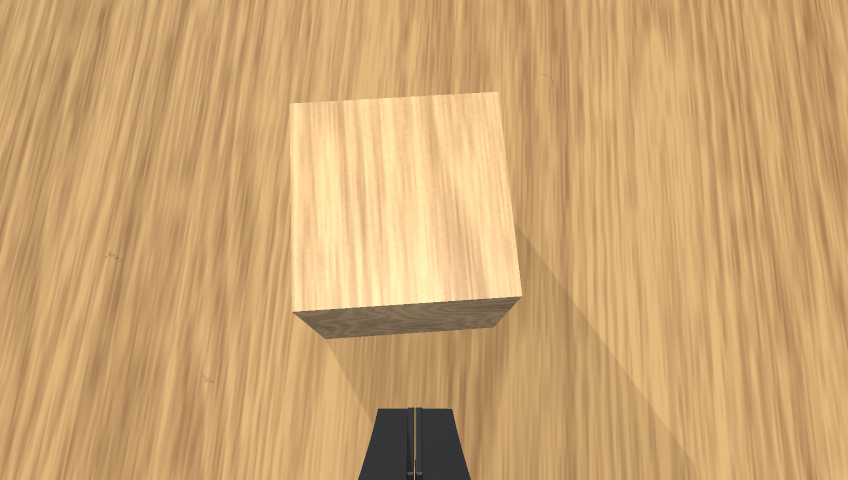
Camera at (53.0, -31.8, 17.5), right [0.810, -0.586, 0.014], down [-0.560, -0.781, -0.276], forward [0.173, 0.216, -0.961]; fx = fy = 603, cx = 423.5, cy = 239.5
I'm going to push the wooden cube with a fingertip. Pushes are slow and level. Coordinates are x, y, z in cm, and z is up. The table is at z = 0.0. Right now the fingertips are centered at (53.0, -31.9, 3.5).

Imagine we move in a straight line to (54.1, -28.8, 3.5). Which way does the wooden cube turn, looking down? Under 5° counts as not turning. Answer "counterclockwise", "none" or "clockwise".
clockwise

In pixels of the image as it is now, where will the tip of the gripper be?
(378, 281)
